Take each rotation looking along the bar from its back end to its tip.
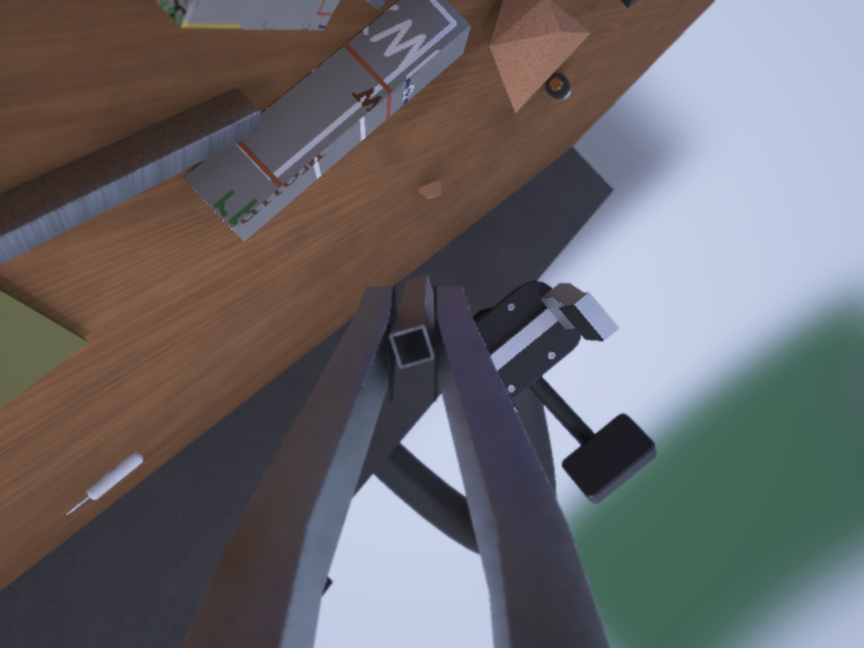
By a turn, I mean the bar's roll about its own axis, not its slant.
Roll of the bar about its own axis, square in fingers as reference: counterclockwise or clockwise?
counterclockwise
